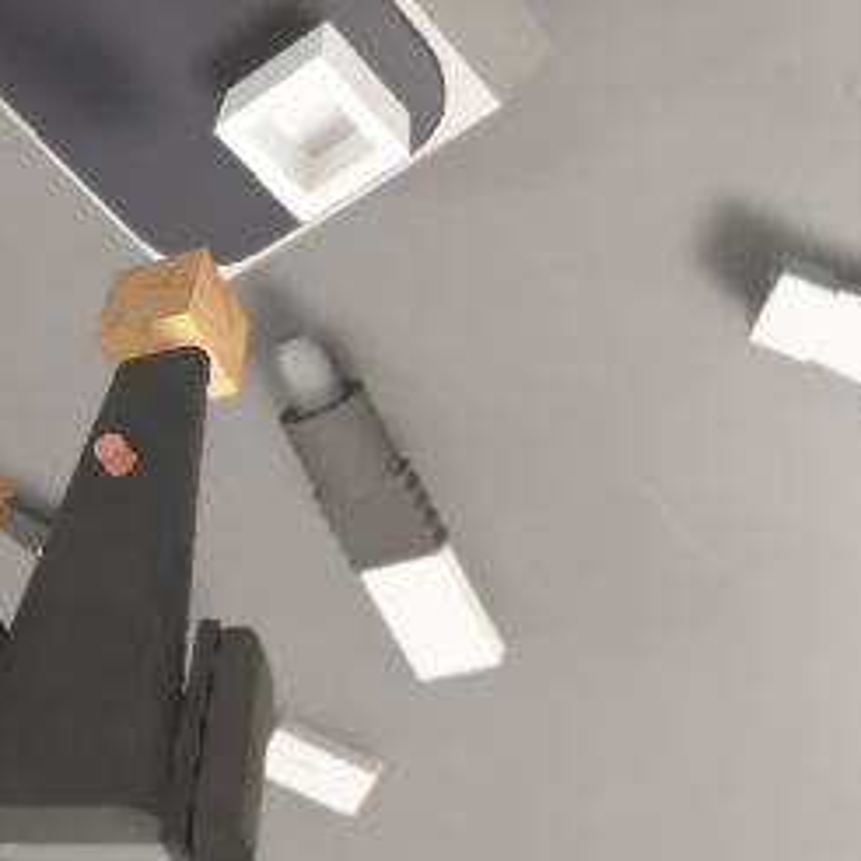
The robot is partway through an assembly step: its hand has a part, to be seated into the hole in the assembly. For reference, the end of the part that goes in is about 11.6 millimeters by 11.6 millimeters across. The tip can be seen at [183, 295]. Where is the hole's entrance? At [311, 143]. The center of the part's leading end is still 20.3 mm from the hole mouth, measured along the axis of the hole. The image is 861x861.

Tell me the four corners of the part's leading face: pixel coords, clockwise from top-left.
[120, 270], [204, 246], [246, 319], [163, 340]
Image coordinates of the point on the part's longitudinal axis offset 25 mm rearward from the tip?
[141, 449]
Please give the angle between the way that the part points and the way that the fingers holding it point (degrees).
3
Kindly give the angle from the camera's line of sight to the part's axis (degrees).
40
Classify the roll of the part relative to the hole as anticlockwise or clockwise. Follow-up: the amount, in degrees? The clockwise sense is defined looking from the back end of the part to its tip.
17 degrees clockwise
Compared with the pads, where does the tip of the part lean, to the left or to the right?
Left
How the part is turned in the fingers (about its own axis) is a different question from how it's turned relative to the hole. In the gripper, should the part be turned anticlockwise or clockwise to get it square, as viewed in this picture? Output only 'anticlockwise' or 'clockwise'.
clockwise
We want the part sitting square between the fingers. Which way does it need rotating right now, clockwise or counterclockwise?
It needs rotating clockwise, by 17°.
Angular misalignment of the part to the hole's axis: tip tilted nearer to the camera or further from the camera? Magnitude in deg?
1 degree further
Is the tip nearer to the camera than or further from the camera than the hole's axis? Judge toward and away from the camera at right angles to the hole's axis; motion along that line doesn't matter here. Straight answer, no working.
Further
